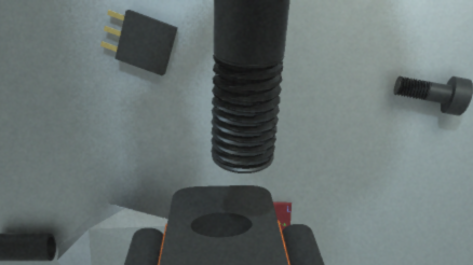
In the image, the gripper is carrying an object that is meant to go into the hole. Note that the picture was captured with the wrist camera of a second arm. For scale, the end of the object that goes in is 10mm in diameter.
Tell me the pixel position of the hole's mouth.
(221, 224)
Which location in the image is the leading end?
(242, 157)
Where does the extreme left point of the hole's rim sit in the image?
(190, 225)
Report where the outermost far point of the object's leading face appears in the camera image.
(242, 142)
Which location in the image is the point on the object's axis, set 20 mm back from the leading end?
(250, 24)
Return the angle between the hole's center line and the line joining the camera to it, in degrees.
66°
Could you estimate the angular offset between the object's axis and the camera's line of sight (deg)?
60°
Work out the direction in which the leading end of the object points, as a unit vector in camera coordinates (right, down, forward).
[-0.04, 0.74, 0.67]
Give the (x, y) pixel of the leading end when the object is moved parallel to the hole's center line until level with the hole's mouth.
(243, 229)
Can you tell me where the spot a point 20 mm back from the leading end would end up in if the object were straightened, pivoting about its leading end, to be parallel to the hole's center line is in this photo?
(241, 17)
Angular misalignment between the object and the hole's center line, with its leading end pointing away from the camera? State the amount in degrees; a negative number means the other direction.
+14
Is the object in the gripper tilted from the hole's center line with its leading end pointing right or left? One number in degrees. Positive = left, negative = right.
+3
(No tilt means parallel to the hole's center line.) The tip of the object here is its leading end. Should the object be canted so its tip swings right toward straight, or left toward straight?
Right
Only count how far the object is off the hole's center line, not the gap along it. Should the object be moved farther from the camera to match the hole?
Yes
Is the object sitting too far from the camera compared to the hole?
No
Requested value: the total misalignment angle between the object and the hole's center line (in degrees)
14°
